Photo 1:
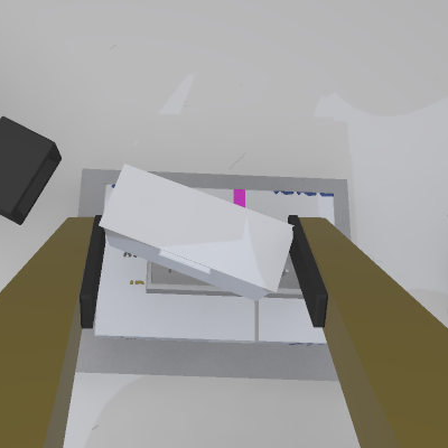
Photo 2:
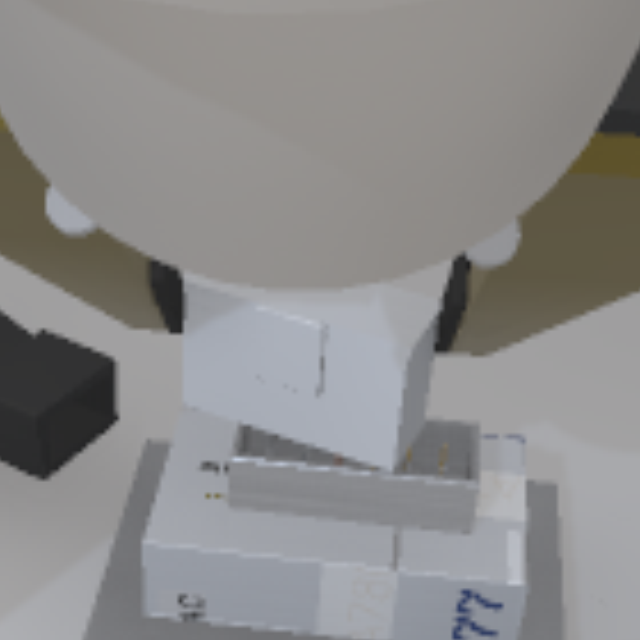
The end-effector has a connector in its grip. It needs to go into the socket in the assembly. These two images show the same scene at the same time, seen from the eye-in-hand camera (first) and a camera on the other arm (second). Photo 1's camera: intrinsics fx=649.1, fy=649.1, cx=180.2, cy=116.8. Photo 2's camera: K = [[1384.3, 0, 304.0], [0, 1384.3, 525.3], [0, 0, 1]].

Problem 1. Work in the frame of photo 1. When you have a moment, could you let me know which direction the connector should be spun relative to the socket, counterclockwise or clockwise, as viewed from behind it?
Counterclockwise
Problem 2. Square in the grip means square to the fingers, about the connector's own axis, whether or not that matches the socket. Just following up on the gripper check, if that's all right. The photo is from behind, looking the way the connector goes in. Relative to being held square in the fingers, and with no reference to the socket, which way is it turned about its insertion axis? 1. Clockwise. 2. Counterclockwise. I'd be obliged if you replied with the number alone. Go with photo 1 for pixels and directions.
1
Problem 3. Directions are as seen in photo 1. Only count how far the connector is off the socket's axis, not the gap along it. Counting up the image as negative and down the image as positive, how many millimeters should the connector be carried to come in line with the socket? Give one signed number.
+2.0 mm
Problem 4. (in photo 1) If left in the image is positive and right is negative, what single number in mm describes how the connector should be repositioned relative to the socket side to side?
-9.8 mm
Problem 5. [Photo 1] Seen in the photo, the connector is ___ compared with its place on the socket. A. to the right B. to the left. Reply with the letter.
B
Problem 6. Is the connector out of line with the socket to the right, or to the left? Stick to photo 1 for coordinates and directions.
left
